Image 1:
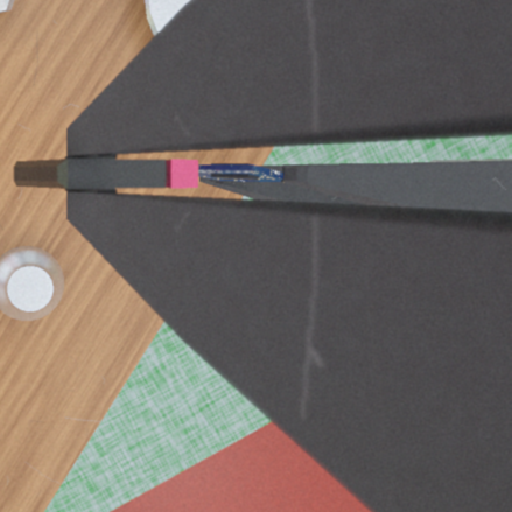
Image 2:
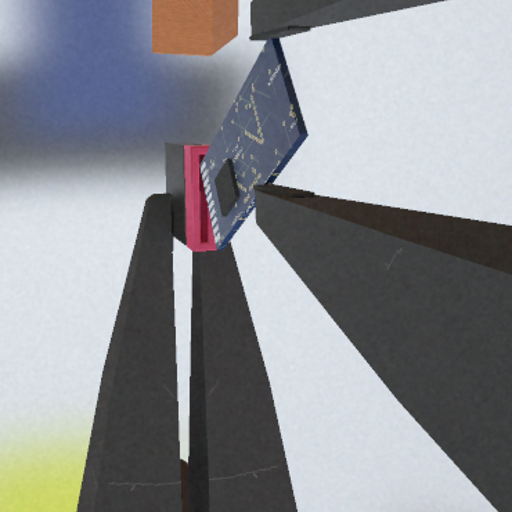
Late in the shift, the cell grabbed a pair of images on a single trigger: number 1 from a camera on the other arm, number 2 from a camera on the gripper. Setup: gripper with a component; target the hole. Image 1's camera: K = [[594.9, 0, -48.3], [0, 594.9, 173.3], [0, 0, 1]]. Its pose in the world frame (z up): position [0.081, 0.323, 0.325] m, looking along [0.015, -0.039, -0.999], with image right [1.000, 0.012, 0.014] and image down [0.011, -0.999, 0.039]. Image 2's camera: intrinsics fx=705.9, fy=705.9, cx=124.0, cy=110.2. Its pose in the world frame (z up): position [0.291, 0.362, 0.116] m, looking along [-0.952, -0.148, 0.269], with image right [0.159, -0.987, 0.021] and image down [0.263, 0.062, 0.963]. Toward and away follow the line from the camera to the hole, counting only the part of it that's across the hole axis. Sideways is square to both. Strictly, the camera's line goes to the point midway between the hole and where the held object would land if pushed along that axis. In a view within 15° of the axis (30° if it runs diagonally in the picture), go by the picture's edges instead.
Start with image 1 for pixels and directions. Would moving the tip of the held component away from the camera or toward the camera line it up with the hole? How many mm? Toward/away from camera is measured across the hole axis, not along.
0 mm
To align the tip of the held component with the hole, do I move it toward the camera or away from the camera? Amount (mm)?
0 mm
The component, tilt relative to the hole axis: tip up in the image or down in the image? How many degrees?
Up, 4°
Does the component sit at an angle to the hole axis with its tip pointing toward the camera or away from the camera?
Toward
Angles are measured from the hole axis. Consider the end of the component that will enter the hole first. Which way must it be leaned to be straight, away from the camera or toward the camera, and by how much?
Away from the camera, 33°
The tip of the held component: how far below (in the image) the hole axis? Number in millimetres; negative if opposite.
-2
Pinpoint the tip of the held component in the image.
(204, 167)
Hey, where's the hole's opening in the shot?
(161, 173)
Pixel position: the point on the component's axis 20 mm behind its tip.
(229, 172)
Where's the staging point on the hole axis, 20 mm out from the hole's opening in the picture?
(231, 173)
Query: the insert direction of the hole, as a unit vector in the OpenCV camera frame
[-0.96, 0.00, -0.29]
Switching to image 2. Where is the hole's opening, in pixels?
(204, 198)
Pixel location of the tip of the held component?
(211, 206)
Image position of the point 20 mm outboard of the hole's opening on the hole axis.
(227, 208)
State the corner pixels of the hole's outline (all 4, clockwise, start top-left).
(199, 154), (206, 154), (208, 242), (201, 243)
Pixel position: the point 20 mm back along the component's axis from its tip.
(237, 164)
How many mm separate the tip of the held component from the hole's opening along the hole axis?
12 mm
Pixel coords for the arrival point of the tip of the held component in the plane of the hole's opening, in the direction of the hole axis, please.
(198, 200)
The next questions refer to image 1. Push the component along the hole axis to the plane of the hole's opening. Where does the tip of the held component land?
(162, 167)
